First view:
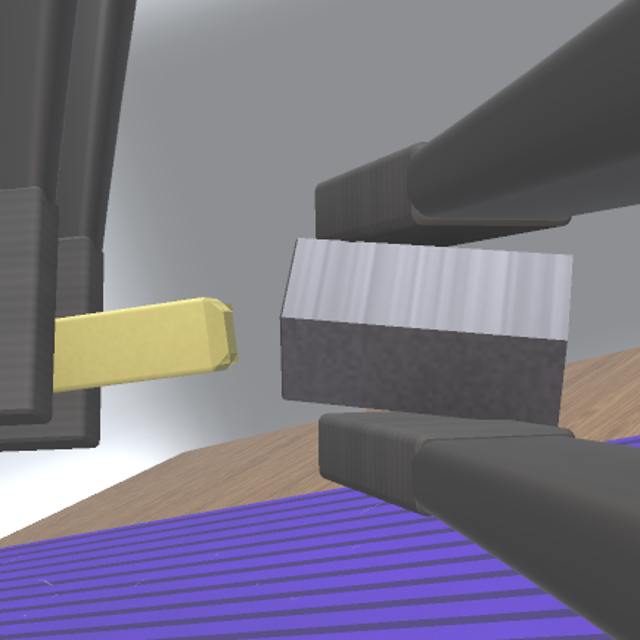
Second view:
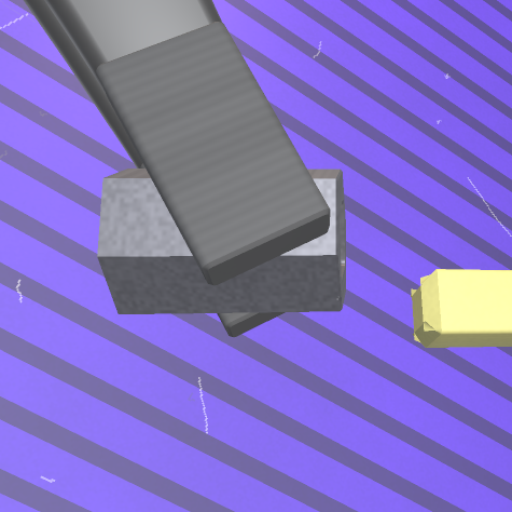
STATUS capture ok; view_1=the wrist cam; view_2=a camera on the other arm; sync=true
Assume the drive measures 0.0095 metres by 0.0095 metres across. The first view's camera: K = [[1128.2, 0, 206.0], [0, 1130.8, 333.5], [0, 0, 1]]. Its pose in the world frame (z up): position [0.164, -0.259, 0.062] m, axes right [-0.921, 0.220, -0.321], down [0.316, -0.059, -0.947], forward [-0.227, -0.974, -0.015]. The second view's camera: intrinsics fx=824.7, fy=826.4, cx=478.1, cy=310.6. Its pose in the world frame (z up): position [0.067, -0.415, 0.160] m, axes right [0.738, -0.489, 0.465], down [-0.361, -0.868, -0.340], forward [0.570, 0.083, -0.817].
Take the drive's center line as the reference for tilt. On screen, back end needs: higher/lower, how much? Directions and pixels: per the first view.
Higher, 12.4°

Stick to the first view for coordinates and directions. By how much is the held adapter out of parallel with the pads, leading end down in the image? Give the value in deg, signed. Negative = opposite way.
-5.6

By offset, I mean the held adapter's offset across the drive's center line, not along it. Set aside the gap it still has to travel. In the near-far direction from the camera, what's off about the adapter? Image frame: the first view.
It's too near the camera.

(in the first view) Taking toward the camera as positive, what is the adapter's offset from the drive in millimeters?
10.4 mm

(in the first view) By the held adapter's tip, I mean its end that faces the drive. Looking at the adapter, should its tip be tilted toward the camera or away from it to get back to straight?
toward

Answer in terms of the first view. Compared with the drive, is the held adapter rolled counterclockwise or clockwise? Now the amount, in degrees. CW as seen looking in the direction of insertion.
clockwise, 31.6°

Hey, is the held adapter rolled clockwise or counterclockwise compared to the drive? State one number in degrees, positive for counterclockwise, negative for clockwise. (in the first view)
-31.6

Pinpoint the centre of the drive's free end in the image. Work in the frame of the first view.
(230, 332)

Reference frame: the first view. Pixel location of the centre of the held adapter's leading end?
(297, 320)

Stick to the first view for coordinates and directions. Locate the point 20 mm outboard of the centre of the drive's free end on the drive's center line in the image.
(385, 311)

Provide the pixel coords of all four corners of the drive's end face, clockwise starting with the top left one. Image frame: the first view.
(220, 301), (232, 303), (240, 361), (228, 363)

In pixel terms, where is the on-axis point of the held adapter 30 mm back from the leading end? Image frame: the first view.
(562, 342)

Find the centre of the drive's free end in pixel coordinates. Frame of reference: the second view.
(417, 309)

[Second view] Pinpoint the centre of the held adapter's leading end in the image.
(342, 238)

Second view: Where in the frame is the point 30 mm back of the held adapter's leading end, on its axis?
(124, 239)

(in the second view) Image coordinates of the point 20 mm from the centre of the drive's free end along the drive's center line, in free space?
(274, 309)

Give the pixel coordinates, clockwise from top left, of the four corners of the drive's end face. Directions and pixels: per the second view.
(422, 275), (425, 329), (412, 341), (409, 291)

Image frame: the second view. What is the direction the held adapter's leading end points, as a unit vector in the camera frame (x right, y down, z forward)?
[0.99, -0.01, 0.10]

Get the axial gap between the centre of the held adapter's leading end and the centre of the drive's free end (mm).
10.3 mm

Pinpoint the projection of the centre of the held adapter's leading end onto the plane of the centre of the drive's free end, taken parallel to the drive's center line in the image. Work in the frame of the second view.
(412, 240)

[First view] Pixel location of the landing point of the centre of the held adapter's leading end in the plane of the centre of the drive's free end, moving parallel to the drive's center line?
(212, 332)
